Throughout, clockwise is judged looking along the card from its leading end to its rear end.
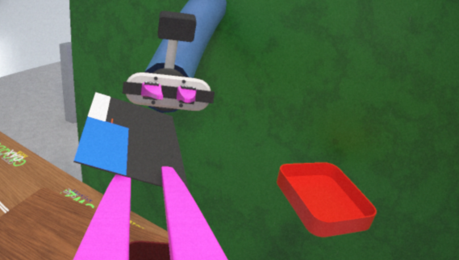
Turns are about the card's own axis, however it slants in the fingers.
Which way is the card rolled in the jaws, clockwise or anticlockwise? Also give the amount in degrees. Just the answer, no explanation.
19° anticlockwise
